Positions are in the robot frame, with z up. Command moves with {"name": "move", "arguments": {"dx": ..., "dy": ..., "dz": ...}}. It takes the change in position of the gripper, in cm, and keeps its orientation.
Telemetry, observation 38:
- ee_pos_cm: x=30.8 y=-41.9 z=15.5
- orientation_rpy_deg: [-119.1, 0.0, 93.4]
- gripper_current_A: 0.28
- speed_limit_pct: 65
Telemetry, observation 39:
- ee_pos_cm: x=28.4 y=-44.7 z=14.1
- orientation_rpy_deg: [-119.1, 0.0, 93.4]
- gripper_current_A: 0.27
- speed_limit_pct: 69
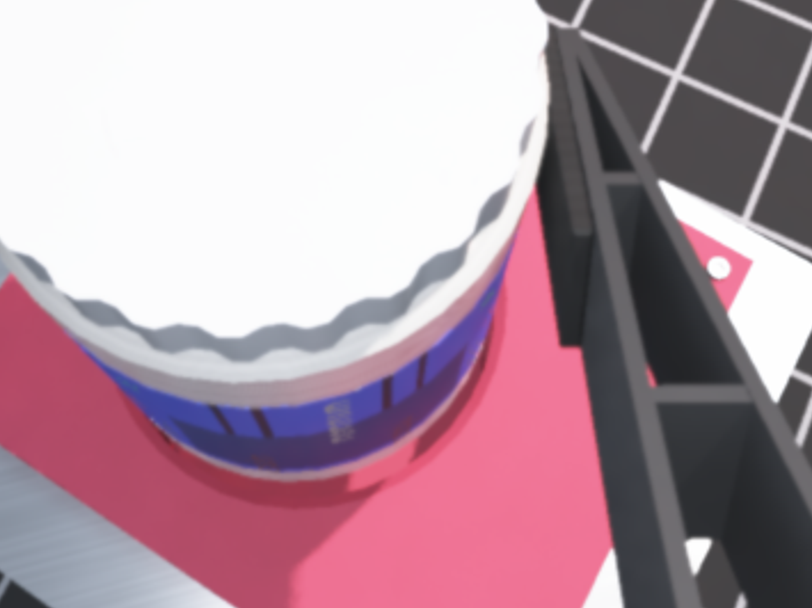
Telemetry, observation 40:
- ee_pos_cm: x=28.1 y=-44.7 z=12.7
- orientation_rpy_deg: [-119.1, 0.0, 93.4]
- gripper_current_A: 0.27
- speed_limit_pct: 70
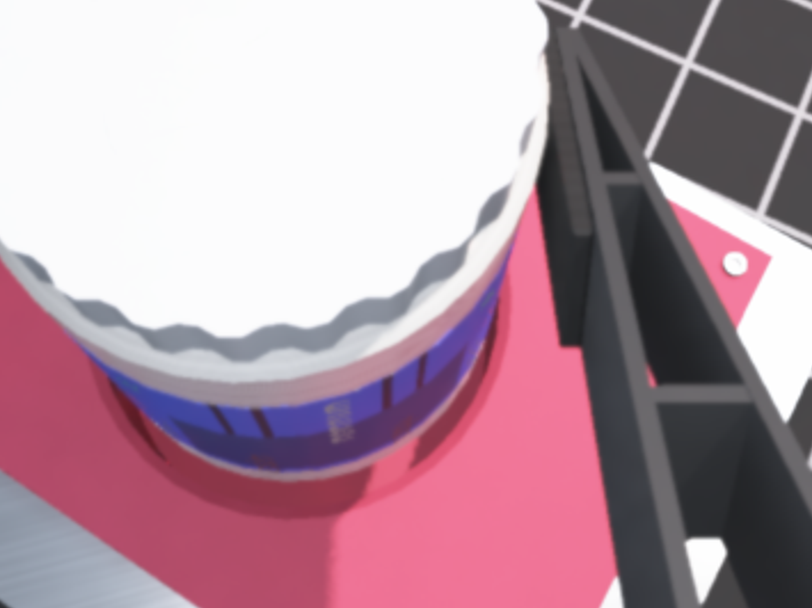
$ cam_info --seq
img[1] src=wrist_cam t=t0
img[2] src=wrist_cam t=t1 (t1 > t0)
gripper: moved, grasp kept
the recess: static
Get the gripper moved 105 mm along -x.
{"name": "move", "arguments": {"dx": -10.5, "dy": 0.0, "dz": 0.0}}
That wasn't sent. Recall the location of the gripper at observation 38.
x=30.8 y=-41.9 z=15.5
